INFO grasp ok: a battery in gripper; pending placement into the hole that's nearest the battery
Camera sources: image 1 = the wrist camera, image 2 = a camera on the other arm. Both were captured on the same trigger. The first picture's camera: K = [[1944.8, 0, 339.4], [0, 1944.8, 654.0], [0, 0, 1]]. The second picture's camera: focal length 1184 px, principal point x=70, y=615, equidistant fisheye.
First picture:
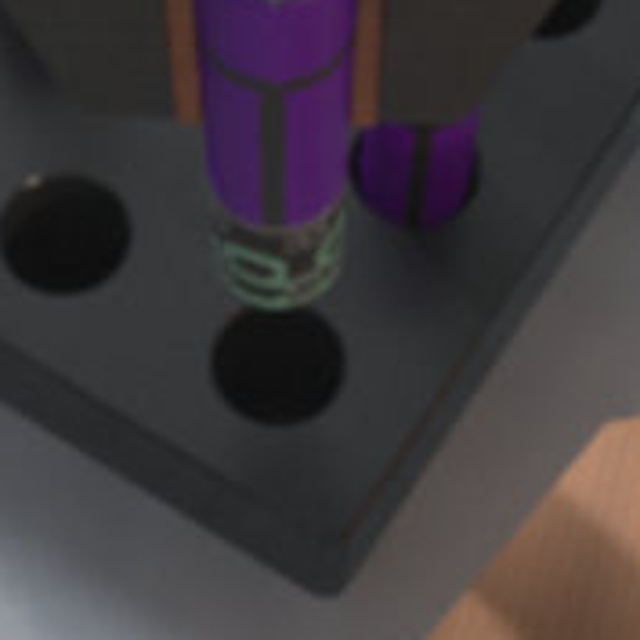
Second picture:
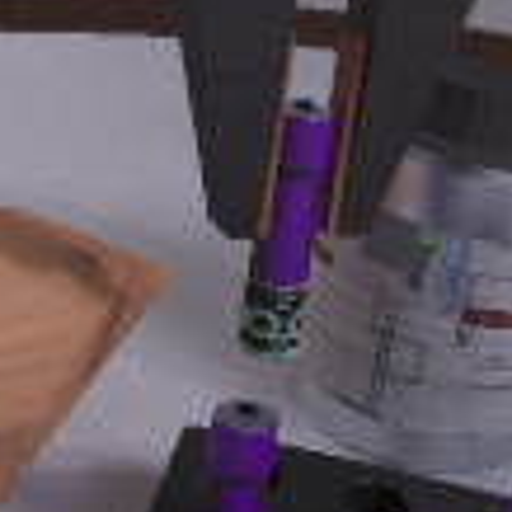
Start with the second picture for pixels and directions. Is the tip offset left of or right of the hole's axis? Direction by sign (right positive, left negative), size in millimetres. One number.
-0.5
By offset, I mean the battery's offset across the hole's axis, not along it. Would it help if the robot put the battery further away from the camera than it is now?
No
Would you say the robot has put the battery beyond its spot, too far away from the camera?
Yes
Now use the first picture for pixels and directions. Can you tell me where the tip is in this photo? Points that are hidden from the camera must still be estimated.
x=277, y=251
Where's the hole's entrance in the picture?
x=278, y=362
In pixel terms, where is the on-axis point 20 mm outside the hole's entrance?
x=277, y=270
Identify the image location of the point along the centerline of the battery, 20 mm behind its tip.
x=276, y=127
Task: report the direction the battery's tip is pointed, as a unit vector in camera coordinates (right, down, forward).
[-0.03, 0.25, 0.97]
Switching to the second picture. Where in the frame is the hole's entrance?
x=248, y=471
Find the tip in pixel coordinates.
x=266, y=347
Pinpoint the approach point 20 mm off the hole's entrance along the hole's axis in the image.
x=264, y=378
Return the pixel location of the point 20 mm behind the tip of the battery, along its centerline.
x=283, y=243
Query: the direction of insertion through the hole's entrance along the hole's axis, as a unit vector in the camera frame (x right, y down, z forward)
[-0.06, 0.75, 0.66]
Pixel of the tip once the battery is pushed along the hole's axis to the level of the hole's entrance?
x=245, y=468
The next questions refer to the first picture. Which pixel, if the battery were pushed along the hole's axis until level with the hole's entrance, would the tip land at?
x=279, y=372
